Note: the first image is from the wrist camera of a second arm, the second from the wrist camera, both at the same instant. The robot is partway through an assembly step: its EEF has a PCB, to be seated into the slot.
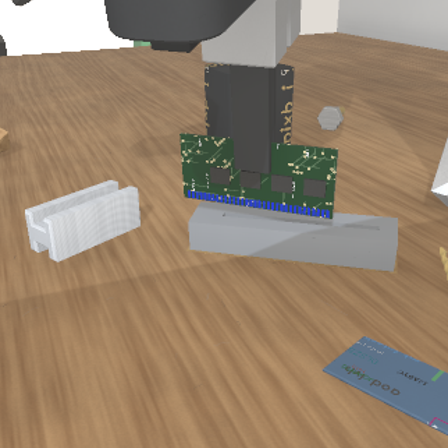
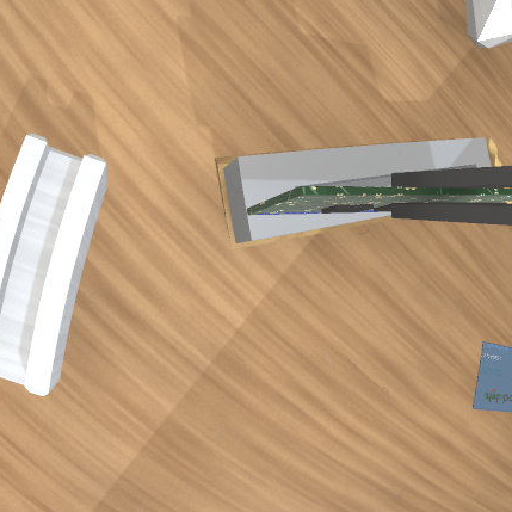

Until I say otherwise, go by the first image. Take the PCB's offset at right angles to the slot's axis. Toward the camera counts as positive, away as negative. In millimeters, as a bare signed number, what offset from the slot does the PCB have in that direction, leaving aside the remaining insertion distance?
5.1
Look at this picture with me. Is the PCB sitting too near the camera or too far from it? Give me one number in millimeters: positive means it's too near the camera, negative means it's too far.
+5.1 mm
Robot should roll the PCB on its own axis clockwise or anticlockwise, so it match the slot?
anticlockwise
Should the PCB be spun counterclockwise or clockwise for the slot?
Counterclockwise
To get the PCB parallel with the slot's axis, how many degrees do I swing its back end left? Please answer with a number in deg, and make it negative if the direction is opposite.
0
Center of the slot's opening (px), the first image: (298, 221)
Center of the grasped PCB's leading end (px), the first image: (255, 207)
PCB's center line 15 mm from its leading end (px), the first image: (255, 176)
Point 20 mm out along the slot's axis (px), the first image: (300, 180)
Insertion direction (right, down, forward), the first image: [0.05, 0.85, 0.53]
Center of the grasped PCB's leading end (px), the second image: (372, 209)
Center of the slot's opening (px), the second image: (400, 178)
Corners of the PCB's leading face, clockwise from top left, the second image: (252, 208), (461, 204), (461, 209), (252, 215)
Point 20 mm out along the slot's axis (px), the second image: (443, 165)
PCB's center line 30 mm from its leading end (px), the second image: (448, 191)
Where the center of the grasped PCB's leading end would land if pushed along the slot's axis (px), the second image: (354, 213)
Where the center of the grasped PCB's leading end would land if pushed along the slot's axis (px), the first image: (255, 225)
